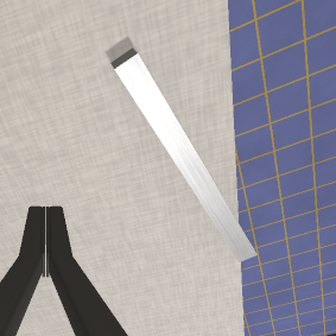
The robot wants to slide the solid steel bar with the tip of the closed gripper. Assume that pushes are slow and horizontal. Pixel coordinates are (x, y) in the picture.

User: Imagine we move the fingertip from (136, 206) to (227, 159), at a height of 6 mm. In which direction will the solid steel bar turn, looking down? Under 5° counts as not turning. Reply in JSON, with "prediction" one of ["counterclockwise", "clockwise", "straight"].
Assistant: {"prediction": "counterclockwise"}
